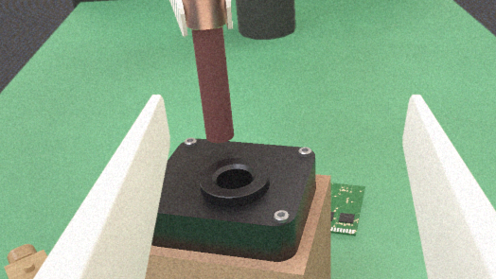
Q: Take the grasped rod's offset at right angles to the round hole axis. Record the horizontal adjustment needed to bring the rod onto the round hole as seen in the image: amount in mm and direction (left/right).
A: 4 mm right

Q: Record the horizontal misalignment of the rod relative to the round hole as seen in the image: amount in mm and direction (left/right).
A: 4 mm left

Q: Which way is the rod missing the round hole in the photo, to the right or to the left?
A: It's missing it to the left.

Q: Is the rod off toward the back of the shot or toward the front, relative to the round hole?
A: Toward the back

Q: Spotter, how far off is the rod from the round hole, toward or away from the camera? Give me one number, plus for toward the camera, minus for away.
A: -31 mm
